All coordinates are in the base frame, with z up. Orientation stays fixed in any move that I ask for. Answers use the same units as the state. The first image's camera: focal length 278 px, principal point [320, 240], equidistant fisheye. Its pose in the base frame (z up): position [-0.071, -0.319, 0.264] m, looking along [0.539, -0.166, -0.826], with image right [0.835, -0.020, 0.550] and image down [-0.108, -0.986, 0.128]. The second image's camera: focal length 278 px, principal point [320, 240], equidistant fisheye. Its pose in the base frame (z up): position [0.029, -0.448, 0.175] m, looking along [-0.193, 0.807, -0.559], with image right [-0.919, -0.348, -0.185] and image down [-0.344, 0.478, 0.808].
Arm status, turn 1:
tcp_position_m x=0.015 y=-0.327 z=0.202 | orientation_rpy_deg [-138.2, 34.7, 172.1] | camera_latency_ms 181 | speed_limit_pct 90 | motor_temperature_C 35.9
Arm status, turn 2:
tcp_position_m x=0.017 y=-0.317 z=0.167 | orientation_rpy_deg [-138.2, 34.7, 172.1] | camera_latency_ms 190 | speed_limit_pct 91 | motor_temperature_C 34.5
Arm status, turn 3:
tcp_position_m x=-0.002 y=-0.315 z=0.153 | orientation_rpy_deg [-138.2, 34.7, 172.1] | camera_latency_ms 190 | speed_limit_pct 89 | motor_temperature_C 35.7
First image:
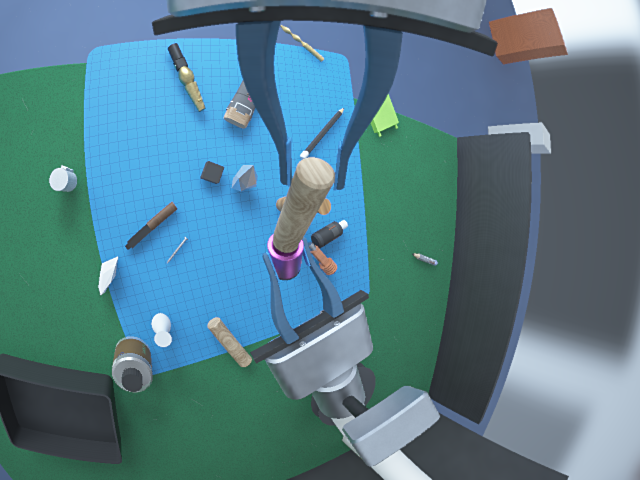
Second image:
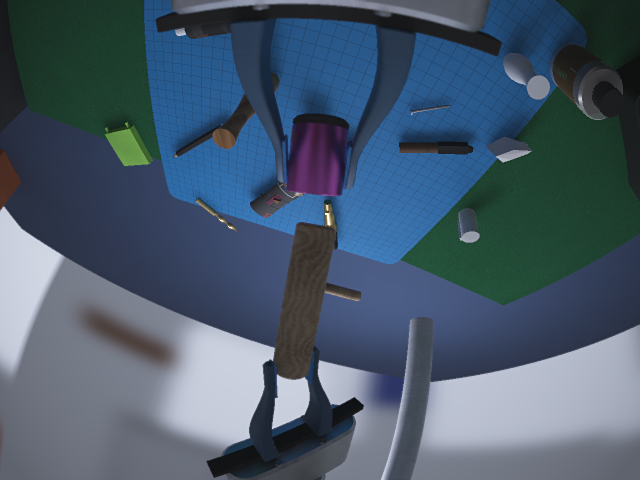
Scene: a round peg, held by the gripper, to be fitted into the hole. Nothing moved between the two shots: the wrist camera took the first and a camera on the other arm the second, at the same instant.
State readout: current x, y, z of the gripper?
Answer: x=-0.002 y=-0.315 z=0.153

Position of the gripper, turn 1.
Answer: x=0.015 y=-0.327 z=0.202

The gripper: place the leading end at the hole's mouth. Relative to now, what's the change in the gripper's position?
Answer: x=0.006 y=-0.005 z=-0.013
